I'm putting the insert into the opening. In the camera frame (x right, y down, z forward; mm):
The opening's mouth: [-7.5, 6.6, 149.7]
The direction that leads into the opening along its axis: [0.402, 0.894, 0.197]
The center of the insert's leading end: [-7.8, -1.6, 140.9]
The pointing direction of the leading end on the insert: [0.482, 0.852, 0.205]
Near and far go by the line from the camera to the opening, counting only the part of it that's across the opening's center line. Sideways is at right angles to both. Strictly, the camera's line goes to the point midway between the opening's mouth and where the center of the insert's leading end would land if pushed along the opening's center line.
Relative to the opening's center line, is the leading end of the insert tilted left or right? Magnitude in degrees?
5 degrees right

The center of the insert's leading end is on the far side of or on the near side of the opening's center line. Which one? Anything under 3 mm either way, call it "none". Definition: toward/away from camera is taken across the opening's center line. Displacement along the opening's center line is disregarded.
Near side

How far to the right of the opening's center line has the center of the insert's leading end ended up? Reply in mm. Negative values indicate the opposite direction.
2.7
